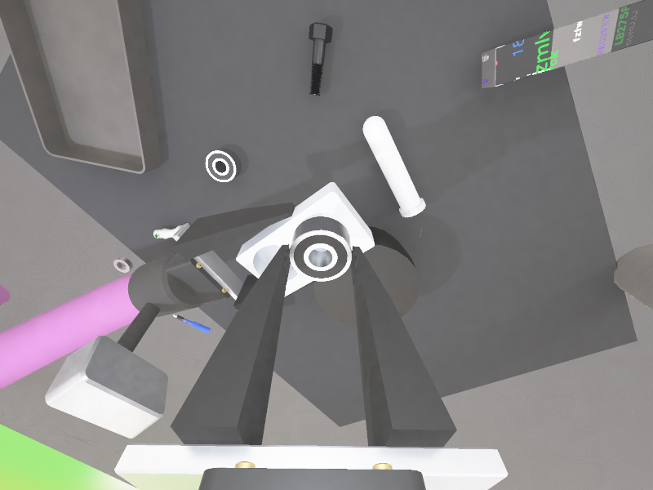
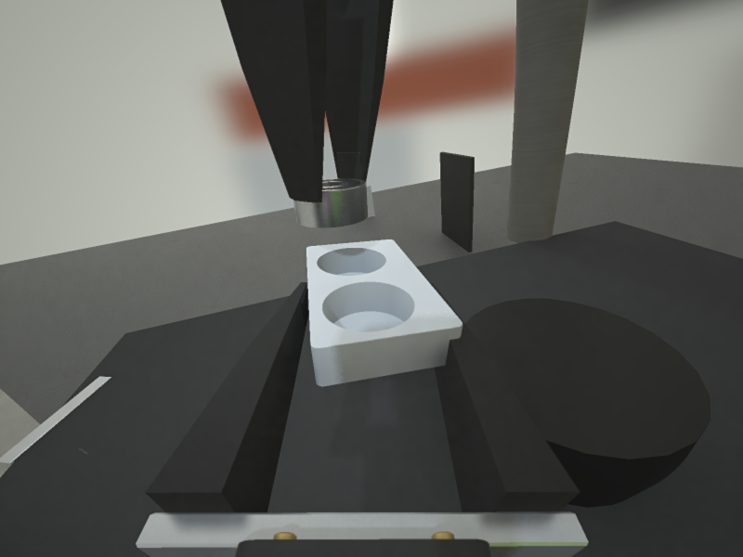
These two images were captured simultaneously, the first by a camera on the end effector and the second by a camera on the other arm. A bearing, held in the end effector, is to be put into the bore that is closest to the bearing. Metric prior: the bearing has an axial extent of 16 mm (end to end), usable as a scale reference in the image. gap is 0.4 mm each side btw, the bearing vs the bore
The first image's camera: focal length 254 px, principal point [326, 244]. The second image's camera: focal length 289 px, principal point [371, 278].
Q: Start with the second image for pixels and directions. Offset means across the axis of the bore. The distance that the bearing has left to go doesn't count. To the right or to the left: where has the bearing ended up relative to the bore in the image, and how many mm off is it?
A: To the left, 8.6 mm

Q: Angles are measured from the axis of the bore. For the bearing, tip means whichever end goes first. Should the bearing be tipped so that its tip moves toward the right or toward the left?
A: Its tip should move toward the left.

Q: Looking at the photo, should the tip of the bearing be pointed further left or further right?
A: It should be pointed further left.

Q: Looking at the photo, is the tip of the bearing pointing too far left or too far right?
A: It's pointing too far right.

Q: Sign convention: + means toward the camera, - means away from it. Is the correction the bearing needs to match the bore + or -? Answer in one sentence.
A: The correction is +.
